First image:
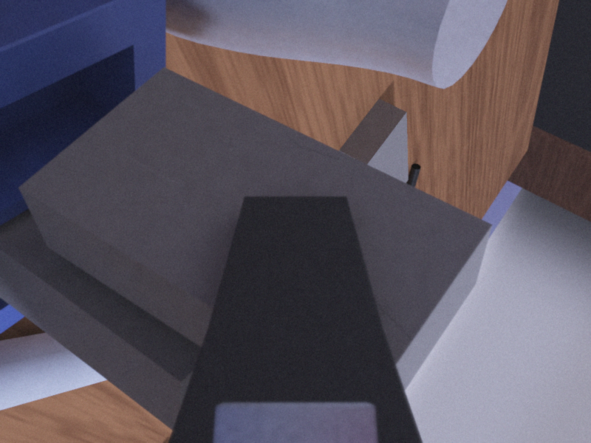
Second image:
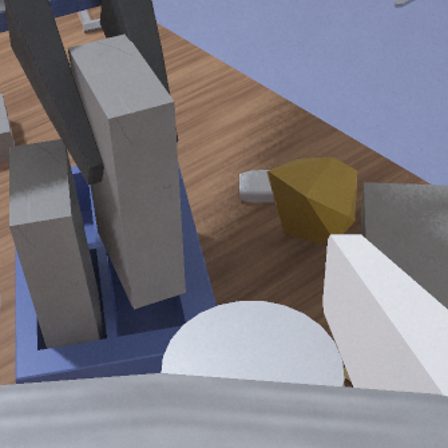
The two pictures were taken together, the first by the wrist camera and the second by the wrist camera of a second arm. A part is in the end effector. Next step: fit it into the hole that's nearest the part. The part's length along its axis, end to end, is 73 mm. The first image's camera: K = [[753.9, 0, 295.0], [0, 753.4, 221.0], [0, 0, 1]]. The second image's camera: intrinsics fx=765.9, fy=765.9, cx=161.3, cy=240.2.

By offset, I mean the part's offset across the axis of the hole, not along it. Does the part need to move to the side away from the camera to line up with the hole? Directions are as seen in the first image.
No
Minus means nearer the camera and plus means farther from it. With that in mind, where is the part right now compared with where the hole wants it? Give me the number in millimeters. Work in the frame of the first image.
+1 mm
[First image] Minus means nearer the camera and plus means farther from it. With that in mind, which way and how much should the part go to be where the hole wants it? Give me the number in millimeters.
-1 mm
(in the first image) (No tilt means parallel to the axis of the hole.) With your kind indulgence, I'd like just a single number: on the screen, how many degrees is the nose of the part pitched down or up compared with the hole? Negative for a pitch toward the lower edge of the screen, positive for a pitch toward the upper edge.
-2°
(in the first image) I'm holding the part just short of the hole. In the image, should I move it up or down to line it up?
down
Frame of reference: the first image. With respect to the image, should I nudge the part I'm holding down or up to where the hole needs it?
down
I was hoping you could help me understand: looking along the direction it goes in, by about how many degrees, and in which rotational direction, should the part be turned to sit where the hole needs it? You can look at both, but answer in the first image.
12° clockwise
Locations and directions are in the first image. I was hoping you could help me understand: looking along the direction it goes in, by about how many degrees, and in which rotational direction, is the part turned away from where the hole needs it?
12° counterclockwise
